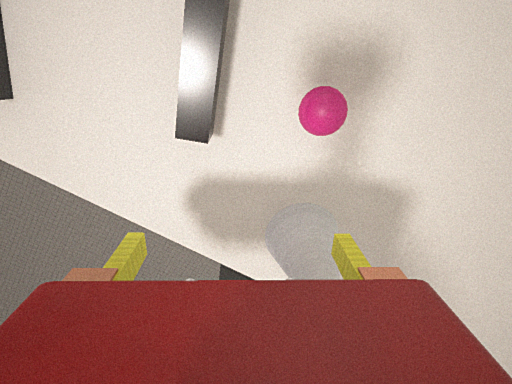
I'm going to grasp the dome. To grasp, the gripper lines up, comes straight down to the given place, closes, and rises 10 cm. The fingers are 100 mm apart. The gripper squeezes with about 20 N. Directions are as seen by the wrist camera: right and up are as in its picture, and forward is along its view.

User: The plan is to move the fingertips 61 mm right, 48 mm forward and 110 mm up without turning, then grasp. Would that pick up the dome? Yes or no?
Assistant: No

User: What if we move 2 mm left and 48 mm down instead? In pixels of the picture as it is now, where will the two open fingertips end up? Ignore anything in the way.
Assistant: (142, 333) and (329, 331)

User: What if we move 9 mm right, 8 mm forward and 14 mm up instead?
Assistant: (168, 215) and (344, 216)

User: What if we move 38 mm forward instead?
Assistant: (168, 232) and (317, 233)

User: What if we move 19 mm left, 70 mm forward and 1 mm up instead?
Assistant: (157, 226) and (285, 226)
